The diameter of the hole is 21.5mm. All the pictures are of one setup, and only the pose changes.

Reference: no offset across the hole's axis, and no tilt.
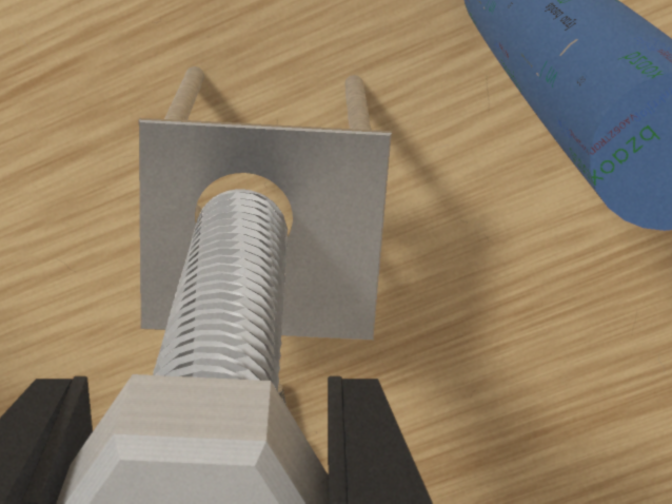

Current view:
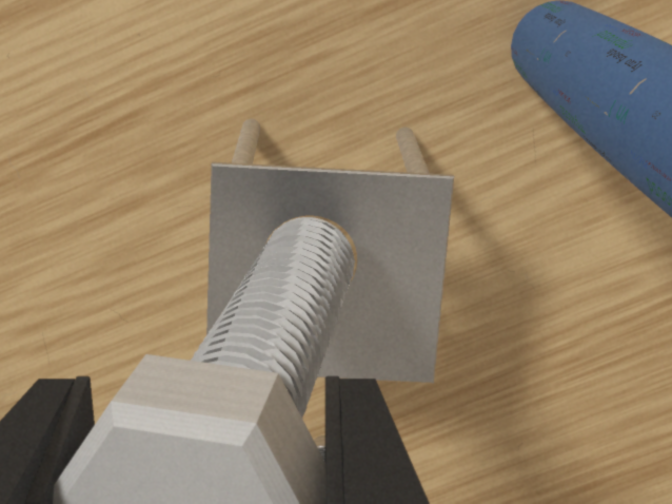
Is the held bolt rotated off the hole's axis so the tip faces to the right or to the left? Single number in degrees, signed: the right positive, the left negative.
10

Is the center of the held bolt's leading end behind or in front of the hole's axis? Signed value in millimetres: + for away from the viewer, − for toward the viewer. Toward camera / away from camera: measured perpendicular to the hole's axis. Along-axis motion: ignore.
-4.5
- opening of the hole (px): [309, 260]
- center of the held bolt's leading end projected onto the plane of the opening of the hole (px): [310, 241]

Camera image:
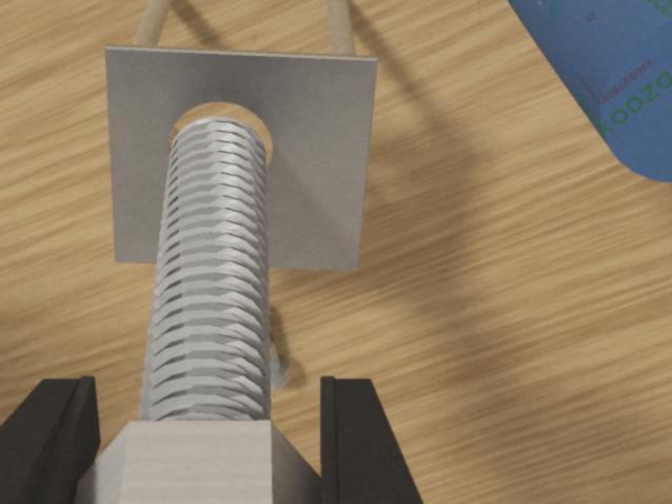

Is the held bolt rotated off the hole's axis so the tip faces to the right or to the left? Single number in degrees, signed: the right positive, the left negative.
-3
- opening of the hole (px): [220, 149]
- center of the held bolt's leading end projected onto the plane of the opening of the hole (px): [218, 149]

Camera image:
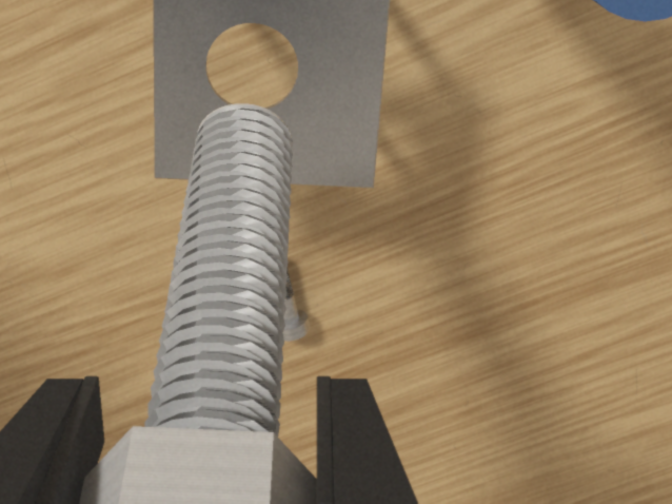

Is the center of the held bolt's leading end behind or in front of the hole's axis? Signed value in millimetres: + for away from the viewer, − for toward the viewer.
4.8
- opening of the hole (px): [252, 68]
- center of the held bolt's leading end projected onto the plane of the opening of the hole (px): [252, 88]

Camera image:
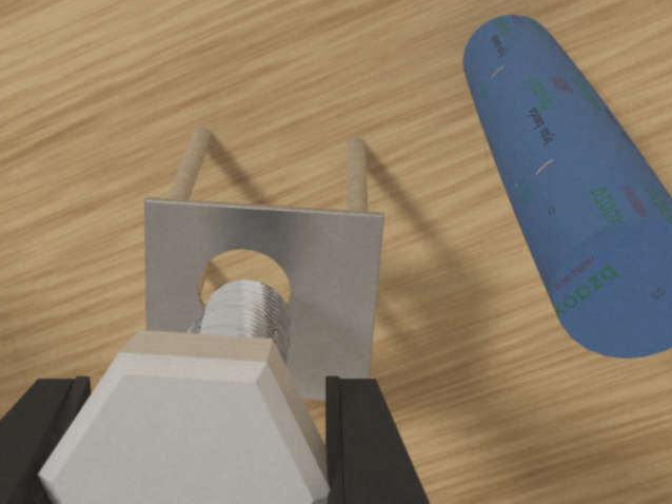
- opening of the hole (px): [243, 290]
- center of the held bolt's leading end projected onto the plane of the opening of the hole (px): [252, 290]

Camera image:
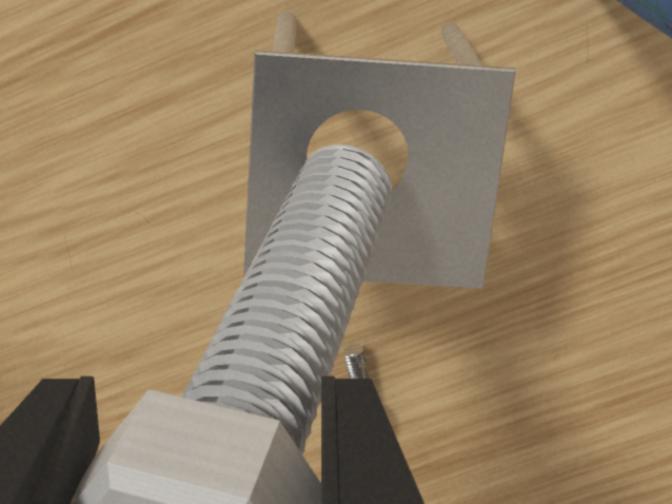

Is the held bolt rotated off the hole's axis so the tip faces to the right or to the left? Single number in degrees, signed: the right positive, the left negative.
16

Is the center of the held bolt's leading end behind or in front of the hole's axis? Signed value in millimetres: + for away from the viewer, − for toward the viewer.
2.8
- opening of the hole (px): [357, 158]
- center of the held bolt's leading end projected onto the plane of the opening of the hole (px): [345, 171]

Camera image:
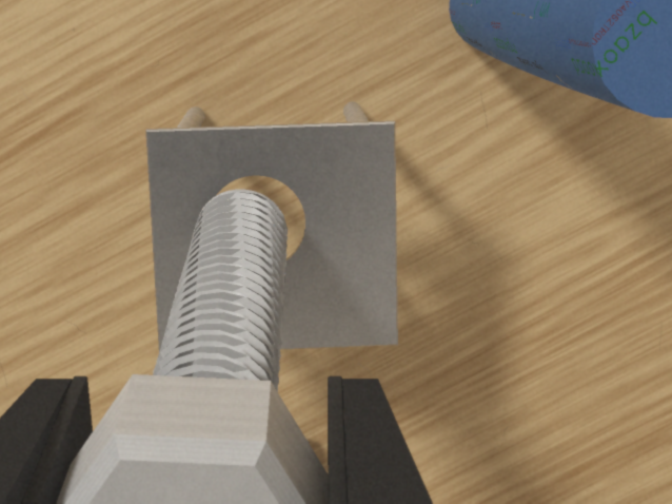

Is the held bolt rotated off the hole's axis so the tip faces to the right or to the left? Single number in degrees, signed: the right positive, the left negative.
1

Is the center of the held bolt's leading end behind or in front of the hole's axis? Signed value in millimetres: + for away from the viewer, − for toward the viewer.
0.5
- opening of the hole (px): [256, 223]
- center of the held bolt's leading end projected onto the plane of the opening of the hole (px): [242, 224]

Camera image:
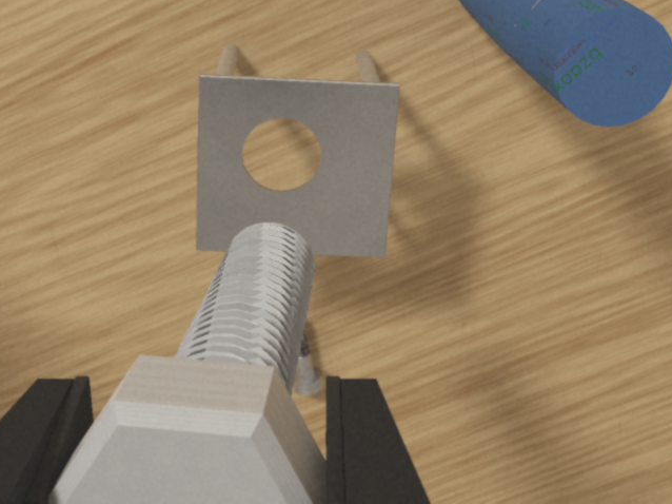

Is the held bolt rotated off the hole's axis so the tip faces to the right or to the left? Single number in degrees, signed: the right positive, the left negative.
6

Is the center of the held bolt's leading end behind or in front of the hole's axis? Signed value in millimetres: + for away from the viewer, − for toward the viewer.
4.8
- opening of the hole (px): [281, 155]
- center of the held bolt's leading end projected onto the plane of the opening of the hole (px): [274, 171]
